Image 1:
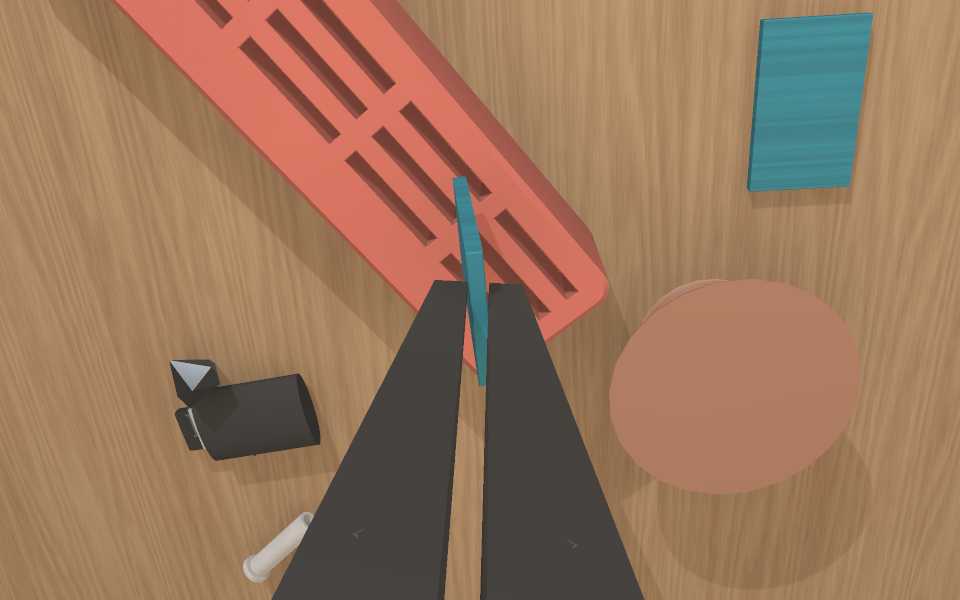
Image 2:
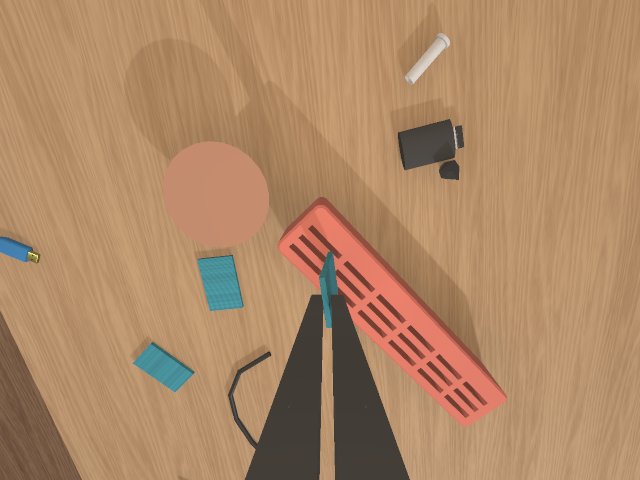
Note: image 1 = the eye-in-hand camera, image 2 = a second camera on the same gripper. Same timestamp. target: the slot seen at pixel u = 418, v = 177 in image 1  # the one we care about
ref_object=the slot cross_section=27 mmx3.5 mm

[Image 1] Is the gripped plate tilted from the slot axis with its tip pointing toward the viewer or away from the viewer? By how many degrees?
0 deg
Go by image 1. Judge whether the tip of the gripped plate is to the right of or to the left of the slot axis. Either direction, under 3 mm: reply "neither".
right
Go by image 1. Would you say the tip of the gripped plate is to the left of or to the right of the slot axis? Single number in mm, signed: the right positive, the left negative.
12.8
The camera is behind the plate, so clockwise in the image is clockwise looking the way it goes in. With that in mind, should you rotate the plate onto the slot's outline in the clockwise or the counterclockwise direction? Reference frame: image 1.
Rotate it in the counterclockwise direction.
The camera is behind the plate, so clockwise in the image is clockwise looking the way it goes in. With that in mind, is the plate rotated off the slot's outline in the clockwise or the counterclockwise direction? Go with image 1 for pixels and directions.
It's rotated off in the clockwise direction.
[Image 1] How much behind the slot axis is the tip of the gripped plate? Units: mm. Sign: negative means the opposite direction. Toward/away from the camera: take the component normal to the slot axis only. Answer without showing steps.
9.1
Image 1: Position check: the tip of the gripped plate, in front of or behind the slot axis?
behind
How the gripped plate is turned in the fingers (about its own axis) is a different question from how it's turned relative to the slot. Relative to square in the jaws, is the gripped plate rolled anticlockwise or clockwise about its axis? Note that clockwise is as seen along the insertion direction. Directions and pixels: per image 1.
anticlockwise
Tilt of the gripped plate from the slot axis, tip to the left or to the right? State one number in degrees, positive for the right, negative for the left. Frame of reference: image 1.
-6
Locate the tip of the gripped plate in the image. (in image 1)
[464, 233]
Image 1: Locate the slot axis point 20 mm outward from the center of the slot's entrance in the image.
[409, 203]
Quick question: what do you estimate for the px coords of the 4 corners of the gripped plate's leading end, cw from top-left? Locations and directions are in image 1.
[452, 177], [465, 176], [476, 285], [463, 286]
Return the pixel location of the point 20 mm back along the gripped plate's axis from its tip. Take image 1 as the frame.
[471, 268]
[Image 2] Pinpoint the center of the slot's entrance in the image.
[349, 285]
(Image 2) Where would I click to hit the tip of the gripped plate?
[333, 271]
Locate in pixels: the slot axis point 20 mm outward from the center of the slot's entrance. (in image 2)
[352, 299]
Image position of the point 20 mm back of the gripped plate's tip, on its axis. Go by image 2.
[330, 284]
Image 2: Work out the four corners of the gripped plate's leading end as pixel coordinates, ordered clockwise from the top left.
[328, 251], [332, 251], [338, 290], [333, 291]
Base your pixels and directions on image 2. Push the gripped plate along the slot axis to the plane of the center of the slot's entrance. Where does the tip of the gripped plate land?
[333, 269]
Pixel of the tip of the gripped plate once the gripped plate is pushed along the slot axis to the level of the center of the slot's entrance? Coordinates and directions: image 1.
[465, 227]
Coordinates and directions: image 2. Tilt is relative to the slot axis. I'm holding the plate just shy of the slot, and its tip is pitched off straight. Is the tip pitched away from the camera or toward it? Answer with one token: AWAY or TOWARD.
AWAY
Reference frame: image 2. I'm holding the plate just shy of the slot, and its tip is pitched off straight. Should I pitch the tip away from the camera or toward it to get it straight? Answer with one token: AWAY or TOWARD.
TOWARD
